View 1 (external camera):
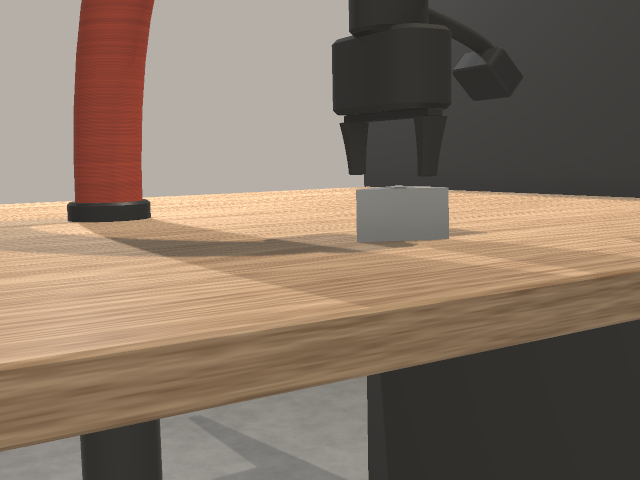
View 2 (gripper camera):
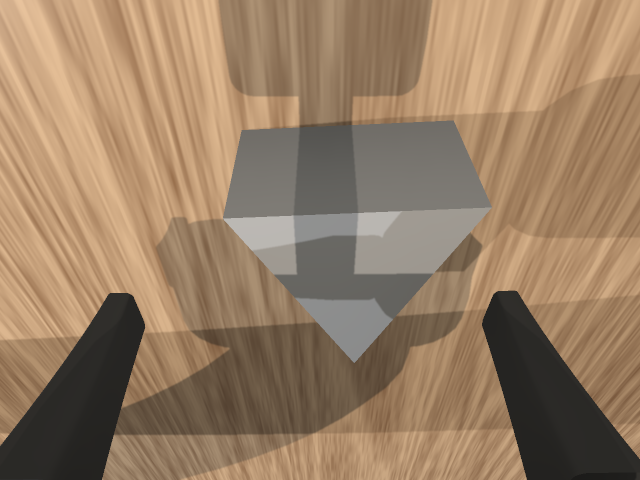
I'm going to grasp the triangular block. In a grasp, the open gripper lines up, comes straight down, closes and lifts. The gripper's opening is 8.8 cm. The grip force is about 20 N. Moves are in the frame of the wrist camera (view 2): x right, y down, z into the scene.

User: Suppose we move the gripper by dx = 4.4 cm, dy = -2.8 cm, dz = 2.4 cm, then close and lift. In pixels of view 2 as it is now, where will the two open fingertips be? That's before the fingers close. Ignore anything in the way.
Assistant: (316, 204) and (602, 203)

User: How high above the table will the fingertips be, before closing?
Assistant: 1.2 cm

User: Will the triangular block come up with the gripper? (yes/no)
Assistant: no

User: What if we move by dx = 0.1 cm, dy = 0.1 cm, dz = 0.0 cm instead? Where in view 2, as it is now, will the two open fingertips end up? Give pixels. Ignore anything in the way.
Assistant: (143, 312) and (492, 310)
